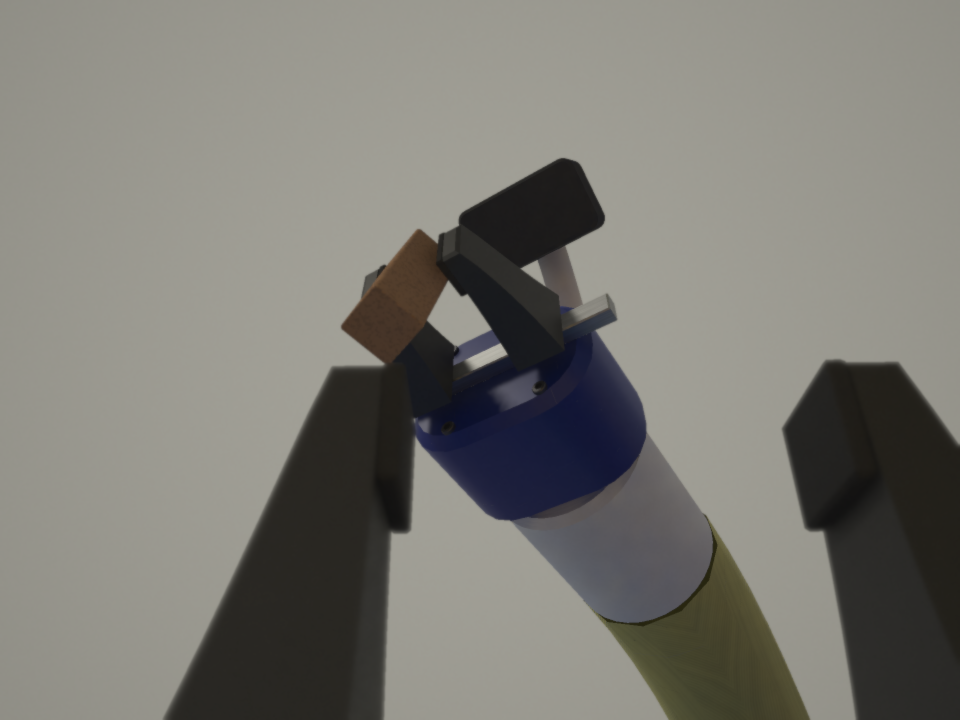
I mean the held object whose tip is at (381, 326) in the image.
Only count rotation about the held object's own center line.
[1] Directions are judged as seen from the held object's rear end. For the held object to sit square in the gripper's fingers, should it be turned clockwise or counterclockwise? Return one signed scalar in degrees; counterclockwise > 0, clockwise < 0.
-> 20
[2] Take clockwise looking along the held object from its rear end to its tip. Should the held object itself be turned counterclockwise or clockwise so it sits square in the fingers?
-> counterclockwise
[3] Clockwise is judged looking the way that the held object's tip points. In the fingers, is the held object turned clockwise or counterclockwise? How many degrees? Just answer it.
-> clockwise, 20 degrees
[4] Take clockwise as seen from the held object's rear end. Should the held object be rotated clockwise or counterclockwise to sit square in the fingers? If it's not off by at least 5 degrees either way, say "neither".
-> counterclockwise
